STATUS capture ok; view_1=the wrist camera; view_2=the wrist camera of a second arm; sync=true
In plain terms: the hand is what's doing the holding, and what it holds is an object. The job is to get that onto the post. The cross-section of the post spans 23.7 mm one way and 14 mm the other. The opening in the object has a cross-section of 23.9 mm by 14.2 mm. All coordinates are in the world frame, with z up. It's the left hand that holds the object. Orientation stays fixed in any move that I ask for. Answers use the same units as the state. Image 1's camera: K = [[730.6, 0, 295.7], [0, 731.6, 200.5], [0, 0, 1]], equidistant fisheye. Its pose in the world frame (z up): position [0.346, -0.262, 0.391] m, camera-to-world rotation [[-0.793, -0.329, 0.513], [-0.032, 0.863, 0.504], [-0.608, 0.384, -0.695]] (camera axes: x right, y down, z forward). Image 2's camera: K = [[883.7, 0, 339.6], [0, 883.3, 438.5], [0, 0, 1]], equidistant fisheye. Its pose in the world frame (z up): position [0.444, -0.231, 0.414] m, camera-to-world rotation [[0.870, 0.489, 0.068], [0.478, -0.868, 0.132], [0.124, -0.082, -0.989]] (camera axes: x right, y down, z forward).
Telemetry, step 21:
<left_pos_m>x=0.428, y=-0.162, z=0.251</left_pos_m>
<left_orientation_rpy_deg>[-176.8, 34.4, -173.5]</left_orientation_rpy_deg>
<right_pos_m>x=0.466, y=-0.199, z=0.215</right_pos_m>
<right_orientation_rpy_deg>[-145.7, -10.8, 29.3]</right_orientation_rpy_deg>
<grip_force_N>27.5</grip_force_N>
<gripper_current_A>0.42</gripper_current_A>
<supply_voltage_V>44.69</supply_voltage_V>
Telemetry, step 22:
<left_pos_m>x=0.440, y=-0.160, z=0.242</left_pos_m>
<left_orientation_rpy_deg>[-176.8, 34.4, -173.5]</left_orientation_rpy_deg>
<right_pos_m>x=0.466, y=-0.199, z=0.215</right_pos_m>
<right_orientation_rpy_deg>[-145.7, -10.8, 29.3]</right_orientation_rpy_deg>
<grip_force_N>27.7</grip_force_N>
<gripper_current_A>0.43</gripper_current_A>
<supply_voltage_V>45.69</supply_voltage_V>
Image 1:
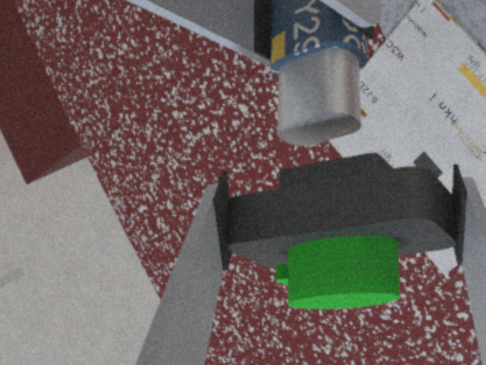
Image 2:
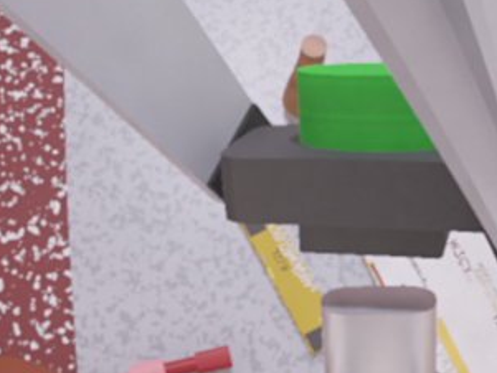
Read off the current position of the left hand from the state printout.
x=0.440, y=-0.160, z=0.242

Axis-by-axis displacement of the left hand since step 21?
x=0.012, y=0.002, z=-0.009
